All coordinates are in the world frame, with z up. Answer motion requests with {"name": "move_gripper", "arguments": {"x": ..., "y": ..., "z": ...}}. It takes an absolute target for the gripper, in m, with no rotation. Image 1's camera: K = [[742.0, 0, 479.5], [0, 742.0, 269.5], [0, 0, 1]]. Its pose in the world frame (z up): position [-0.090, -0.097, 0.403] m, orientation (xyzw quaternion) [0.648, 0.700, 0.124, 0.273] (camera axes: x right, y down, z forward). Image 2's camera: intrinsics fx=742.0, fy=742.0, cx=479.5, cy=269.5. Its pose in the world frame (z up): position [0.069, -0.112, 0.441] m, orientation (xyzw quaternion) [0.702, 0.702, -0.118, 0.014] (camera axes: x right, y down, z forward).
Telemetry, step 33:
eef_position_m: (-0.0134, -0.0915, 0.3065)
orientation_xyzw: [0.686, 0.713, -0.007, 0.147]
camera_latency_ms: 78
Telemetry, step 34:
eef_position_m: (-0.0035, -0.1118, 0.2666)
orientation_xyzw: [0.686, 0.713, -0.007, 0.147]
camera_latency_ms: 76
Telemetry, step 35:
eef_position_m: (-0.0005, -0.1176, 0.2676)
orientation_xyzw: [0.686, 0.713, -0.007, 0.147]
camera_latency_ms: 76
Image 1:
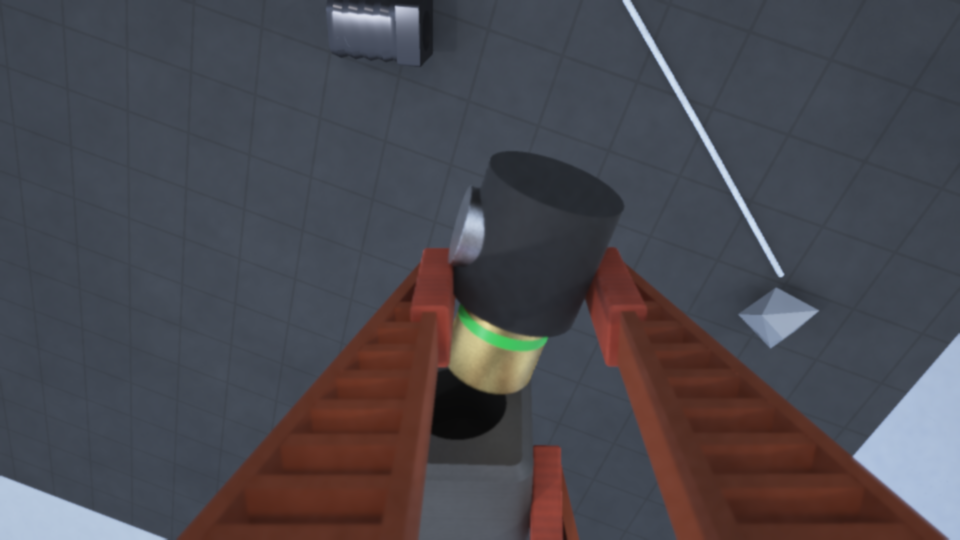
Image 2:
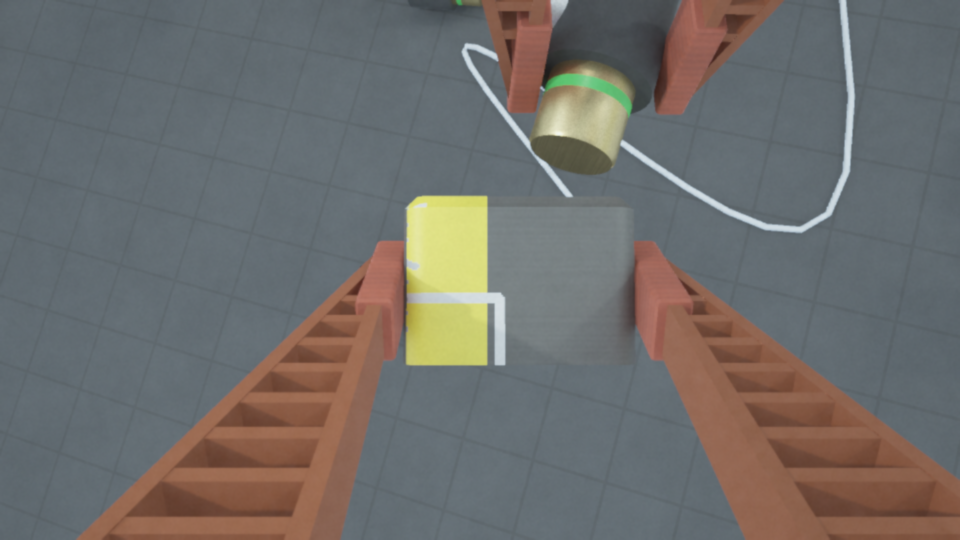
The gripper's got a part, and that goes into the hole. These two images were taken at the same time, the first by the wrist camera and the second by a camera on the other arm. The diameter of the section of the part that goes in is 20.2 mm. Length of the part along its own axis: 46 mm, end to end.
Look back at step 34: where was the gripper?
(-0.0035, -0.1118, 0.2666)
